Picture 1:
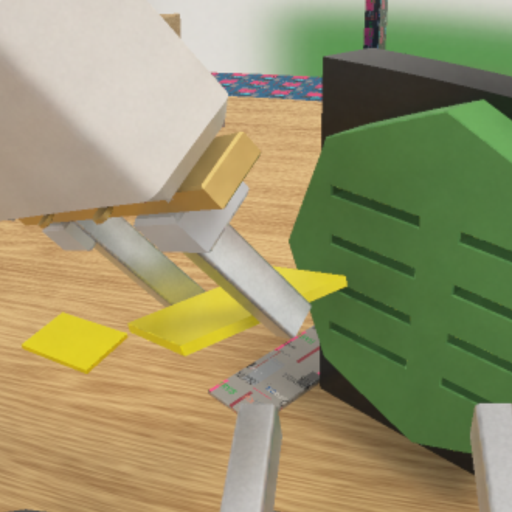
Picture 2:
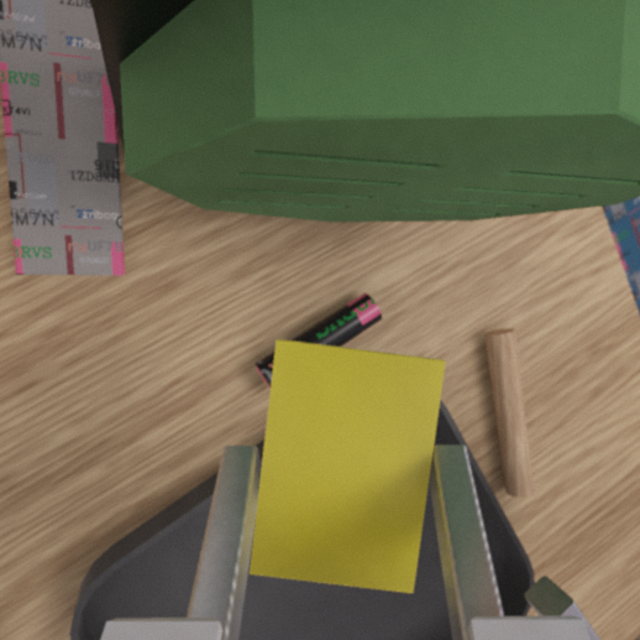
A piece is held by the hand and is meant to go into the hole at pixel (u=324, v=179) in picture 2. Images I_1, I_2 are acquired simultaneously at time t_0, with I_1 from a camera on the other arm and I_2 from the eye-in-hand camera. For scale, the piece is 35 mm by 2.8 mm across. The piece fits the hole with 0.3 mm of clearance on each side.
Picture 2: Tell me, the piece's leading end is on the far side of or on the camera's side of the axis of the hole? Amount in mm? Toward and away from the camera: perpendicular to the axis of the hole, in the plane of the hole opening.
7.5 mm to the camera's side
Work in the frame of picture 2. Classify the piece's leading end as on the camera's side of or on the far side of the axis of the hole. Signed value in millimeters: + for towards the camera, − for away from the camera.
7.5
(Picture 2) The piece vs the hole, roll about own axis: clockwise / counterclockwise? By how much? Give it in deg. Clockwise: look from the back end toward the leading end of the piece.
19° counterclockwise
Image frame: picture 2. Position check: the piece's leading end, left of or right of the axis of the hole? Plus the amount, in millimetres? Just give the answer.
7.6 mm right
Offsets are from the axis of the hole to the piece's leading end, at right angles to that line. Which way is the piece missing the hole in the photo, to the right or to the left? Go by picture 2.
It's missing it to the right.
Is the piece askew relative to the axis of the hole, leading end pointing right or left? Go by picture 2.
right
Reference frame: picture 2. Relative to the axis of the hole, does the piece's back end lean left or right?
left
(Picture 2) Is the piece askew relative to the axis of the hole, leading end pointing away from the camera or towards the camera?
away
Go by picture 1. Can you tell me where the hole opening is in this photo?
[370, 255]
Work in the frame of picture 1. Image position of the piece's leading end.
[307, 275]
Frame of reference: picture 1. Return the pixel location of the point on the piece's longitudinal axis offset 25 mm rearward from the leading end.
[235, 304]
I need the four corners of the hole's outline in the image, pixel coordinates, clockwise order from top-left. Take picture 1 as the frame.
[331, 235], [414, 269], [413, 278], [330, 243]
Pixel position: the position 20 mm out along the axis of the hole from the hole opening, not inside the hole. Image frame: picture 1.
[330, 277]
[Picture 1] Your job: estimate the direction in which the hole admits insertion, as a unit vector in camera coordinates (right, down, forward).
[0.62, -0.41, 0.68]
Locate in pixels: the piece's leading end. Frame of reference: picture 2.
[360, 349]
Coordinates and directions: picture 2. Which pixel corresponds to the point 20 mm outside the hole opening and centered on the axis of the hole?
[324, 275]
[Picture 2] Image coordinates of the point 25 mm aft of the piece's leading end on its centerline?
[346, 467]
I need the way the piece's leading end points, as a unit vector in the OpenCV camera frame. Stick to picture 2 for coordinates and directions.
[0.12, -0.99, -0.08]
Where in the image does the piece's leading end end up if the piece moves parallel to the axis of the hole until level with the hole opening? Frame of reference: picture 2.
[361, 172]
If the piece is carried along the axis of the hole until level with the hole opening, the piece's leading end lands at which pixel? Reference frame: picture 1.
[383, 234]
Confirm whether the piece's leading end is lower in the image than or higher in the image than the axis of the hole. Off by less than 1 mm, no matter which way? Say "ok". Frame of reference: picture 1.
higher
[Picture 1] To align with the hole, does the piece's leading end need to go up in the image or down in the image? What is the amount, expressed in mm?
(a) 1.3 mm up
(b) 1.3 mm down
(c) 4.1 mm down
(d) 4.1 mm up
c
